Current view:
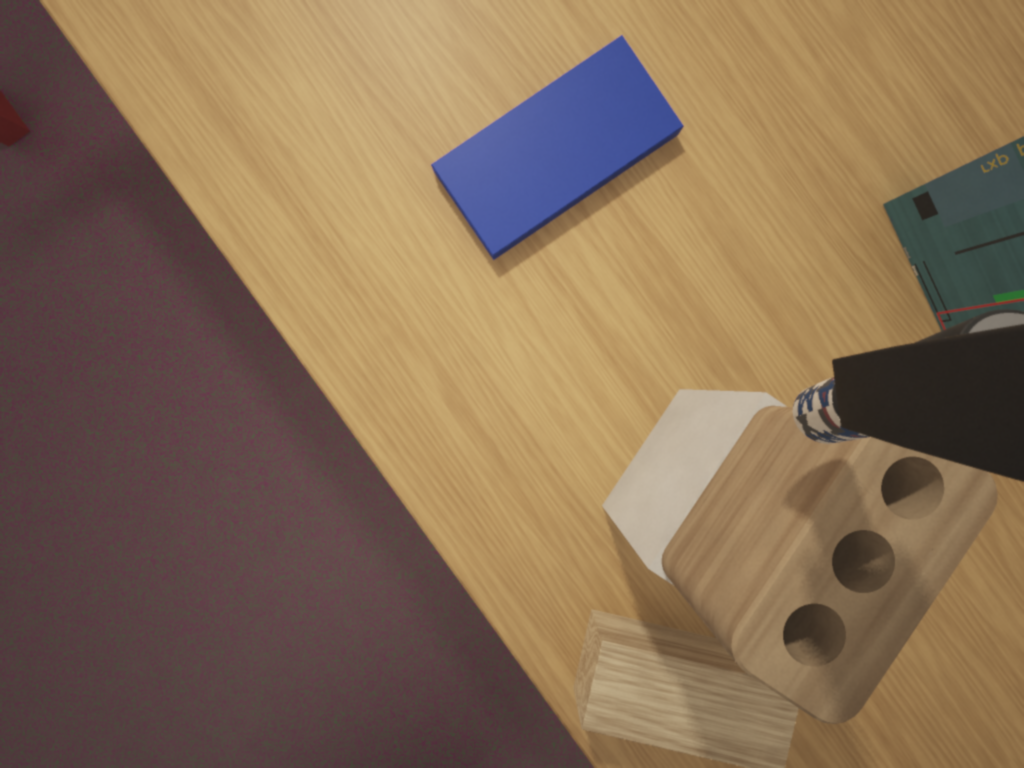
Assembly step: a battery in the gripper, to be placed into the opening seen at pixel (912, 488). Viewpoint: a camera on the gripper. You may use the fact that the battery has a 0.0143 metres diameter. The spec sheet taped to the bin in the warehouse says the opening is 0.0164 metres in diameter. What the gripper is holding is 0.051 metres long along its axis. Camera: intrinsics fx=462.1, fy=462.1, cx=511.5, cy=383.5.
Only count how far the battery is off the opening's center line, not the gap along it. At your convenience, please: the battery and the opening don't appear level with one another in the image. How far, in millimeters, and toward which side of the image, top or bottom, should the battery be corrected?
Toward the bottom, 14 mm

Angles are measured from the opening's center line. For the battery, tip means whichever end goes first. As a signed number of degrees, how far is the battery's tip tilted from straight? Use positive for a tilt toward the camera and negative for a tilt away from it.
-10°

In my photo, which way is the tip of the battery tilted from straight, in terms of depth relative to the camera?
Away from the camera

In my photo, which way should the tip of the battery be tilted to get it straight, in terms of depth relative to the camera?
Toward the camera

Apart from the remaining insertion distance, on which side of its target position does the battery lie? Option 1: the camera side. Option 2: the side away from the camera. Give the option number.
1

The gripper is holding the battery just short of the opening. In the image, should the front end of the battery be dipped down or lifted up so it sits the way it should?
up
